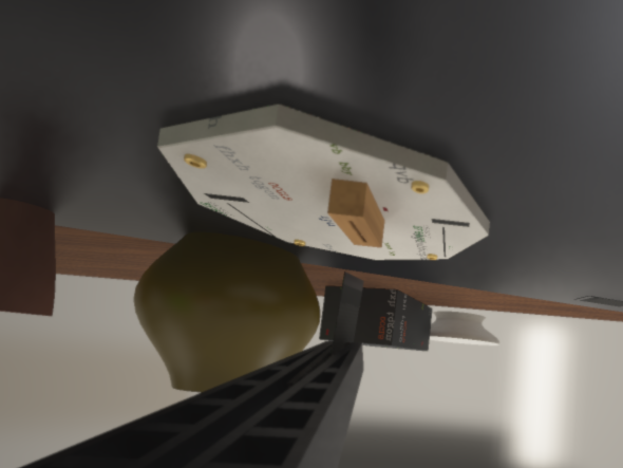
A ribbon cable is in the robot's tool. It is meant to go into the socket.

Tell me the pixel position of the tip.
[354, 276]
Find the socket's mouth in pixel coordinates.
[357, 232]
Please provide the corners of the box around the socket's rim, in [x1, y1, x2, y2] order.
[347, 220, 366, 242]
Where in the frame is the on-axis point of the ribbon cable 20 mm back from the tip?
[345, 333]
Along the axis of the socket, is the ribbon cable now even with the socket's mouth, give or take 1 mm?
No
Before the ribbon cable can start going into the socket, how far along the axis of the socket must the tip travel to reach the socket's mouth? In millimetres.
12.3 mm
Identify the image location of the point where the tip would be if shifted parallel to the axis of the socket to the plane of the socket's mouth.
[358, 242]
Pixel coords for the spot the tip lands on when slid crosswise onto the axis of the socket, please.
[353, 269]
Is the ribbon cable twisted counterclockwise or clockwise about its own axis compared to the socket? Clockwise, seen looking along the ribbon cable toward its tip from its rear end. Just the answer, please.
Counterclockwise
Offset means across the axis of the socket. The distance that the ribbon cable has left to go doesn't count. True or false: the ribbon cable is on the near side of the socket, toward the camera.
False
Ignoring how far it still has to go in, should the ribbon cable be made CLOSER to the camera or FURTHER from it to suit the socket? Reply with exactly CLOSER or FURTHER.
CLOSER
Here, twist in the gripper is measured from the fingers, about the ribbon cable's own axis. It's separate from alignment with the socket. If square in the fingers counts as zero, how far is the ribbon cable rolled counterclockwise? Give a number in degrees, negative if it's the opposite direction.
0
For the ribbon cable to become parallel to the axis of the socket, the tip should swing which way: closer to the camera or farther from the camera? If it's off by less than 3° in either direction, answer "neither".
Farther
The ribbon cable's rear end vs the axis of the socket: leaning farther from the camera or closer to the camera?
Farther
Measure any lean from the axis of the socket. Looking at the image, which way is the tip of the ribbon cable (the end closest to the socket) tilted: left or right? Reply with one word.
right
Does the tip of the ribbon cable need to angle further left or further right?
Further left
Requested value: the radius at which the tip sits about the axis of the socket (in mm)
10.4 mm
